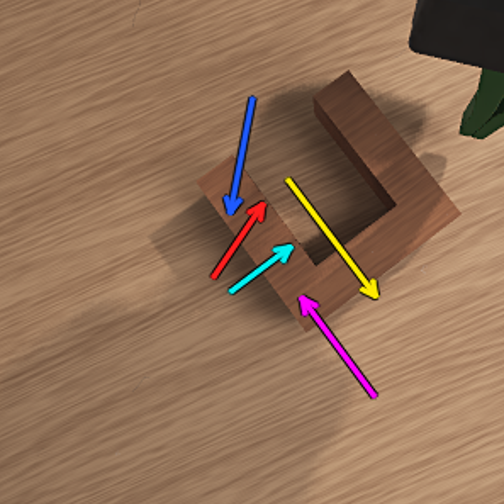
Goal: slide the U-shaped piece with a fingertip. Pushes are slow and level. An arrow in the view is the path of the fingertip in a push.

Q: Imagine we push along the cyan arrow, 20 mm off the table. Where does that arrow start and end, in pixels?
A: From (231, 291) to (290, 247)

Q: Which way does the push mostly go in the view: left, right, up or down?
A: right

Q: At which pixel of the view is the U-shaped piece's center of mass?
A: (336, 213)

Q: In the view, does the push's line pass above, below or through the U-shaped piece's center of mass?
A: Through it

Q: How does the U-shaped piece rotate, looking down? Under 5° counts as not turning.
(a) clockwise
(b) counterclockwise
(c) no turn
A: c
